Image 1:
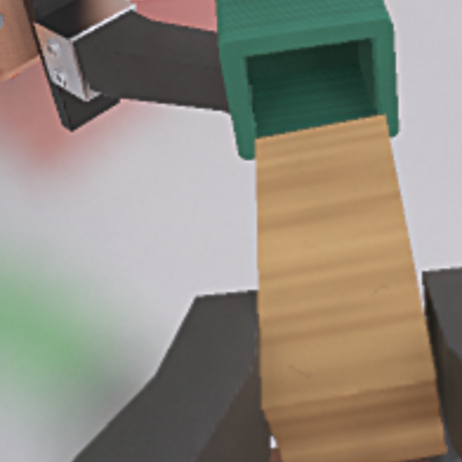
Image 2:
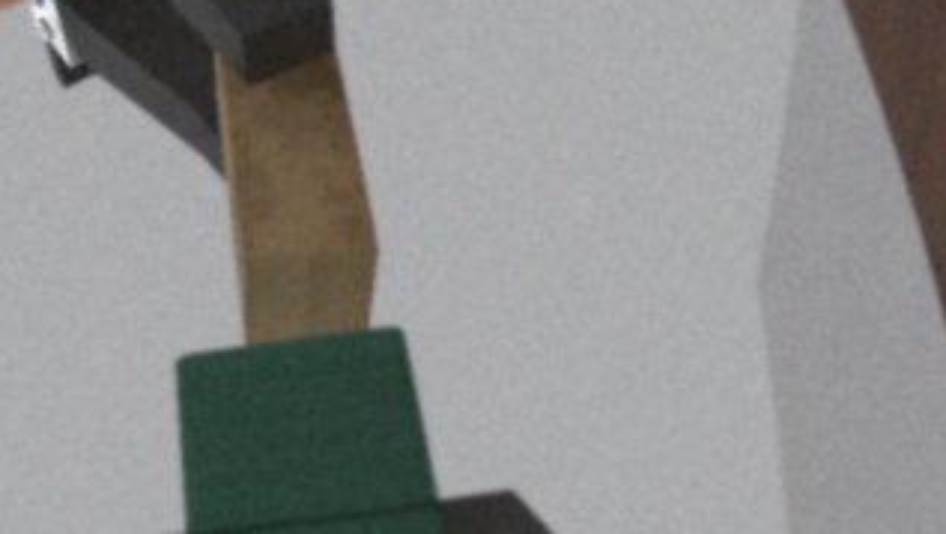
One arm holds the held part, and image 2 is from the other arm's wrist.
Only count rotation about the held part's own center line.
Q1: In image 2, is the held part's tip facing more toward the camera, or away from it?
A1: toward
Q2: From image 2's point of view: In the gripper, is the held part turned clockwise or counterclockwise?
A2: clockwise
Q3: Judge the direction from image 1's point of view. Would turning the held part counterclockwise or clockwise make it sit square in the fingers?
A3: clockwise
